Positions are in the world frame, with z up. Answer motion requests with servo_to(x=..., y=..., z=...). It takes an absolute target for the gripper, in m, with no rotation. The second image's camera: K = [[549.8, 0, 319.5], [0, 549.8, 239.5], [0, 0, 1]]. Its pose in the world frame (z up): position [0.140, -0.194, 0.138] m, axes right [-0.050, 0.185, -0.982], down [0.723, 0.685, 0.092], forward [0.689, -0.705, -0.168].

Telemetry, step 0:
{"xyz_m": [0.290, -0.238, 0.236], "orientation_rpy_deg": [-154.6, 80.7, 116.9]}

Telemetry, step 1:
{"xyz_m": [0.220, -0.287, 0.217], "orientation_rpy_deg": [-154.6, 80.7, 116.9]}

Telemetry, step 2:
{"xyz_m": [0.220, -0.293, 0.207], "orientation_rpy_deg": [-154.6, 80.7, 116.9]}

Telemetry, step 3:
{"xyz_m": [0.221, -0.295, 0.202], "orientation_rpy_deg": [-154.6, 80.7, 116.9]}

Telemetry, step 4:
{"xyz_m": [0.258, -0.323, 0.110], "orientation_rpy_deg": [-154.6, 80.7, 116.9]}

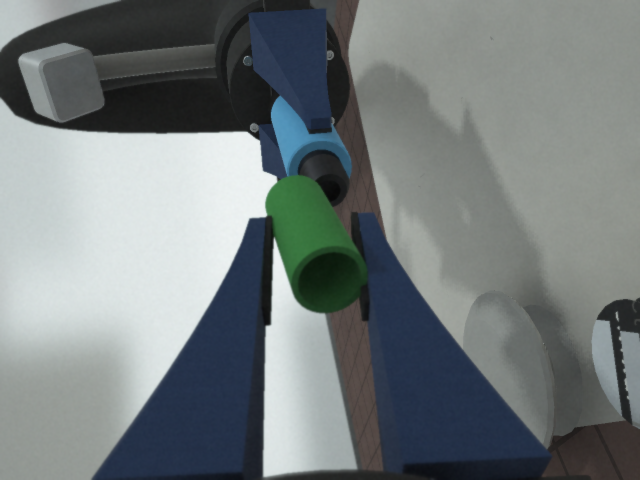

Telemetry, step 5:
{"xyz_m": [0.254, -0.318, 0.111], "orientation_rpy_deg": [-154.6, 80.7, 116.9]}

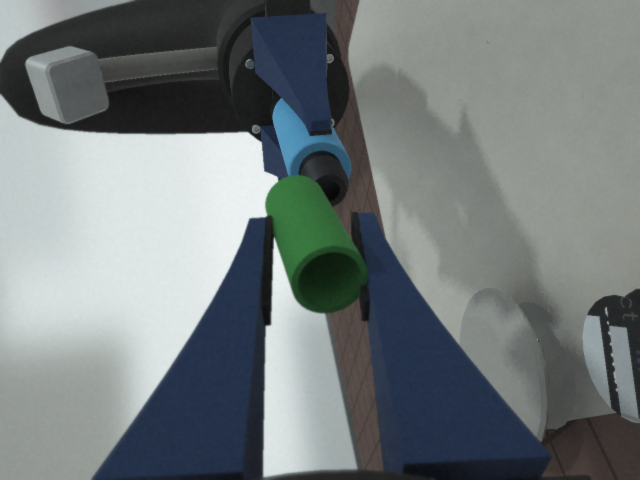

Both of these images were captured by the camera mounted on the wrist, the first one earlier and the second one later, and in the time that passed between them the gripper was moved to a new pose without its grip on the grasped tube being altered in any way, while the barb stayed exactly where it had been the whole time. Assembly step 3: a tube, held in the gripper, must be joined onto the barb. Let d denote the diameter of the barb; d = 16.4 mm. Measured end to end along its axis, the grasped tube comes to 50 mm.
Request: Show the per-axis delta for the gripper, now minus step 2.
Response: [0.034, -0.025, -0.096]

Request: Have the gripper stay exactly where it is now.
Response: servo_to(x=0.254, y=-0.318, z=0.111)

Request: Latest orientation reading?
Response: [-154.6, 80.7, 116.9]
